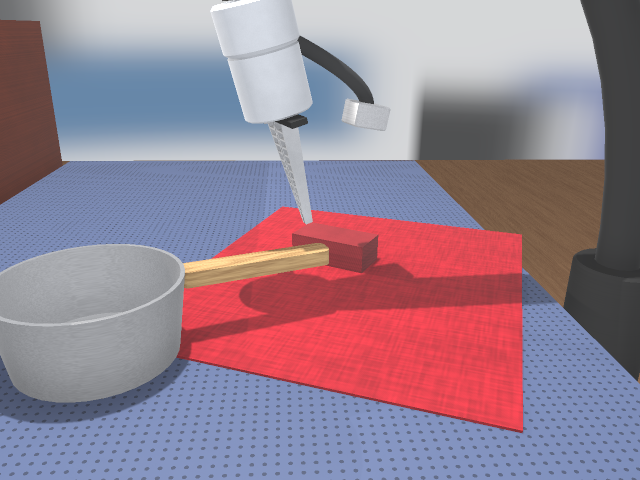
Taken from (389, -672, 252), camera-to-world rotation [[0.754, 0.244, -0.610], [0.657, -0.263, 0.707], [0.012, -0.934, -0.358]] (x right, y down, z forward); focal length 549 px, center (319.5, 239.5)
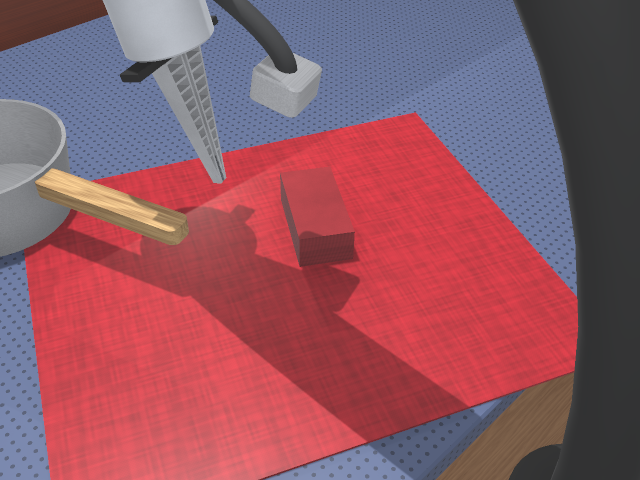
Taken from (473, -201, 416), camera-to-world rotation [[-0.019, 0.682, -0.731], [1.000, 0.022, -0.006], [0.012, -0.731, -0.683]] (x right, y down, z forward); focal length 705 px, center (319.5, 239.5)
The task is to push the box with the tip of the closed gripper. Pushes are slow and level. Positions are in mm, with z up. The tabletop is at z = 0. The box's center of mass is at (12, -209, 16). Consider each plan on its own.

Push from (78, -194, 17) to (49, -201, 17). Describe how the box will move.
It slides along with almost no turn.

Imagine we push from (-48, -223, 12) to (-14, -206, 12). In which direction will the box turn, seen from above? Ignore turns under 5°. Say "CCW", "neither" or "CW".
CW

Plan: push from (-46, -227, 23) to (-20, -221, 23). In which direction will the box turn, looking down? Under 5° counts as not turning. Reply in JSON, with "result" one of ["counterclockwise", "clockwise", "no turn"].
{"result": "no turn"}

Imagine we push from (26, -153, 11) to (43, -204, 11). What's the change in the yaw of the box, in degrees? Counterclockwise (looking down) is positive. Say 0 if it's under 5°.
-34

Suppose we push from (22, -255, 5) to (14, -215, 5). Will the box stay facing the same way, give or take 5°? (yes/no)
yes

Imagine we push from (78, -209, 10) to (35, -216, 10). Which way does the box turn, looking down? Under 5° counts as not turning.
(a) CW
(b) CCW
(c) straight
a

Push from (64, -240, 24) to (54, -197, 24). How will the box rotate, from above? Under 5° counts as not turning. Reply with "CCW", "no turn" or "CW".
CCW

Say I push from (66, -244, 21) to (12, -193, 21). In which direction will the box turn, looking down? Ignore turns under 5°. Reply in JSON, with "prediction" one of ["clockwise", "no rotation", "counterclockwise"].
{"prediction": "counterclockwise"}

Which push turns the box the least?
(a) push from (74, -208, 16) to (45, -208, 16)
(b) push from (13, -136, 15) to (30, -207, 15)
(a)

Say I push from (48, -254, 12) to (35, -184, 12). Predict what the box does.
It slides, and turns counterclockwise by about 45° (seen from above).

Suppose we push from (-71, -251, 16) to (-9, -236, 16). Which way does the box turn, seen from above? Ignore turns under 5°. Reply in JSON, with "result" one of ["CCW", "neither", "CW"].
{"result": "CCW"}

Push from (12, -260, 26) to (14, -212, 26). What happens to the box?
It slides along with almost no turn.
